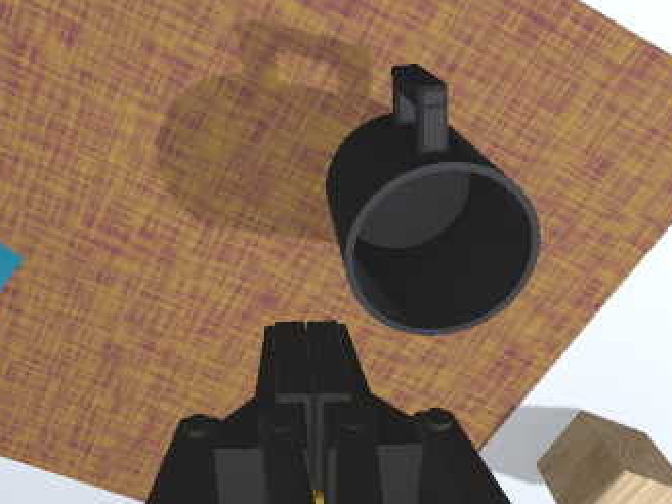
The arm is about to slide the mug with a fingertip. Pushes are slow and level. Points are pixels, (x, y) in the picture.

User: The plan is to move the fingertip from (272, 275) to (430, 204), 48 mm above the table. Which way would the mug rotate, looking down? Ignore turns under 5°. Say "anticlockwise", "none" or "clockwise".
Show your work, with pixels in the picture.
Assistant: In the picture, it goes mostly right.
The center of mass is at (414, 198). Projected to the push's height, it's at (420, 207).
The push's line passes through the center of mass.
Pushing right, through the center of mass, slides it with almost no turn.
Answer: none
